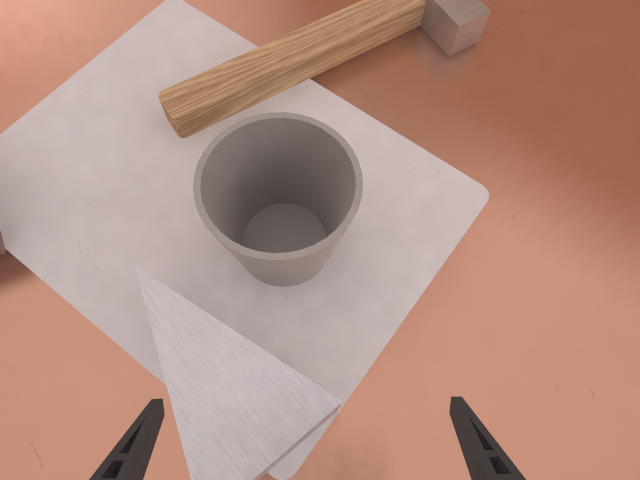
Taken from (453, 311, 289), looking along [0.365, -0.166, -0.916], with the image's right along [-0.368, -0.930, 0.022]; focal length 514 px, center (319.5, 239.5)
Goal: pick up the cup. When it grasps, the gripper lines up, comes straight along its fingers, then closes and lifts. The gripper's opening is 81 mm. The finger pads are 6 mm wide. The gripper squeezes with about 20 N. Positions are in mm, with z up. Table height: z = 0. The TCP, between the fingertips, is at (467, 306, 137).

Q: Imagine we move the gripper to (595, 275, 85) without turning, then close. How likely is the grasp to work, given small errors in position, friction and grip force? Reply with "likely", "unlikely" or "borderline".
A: unlikely

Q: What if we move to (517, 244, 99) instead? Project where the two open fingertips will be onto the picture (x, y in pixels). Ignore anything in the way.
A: (306, 237) and (504, 237)

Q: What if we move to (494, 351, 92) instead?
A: (56, 395) and (278, 393)

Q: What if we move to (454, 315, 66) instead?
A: (195, 467) and (400, 465)

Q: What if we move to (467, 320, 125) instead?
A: (128, 428) and (399, 426)

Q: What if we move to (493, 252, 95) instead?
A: (309, 299) and (514, 299)

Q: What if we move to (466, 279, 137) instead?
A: (256, 373) and (533, 371)
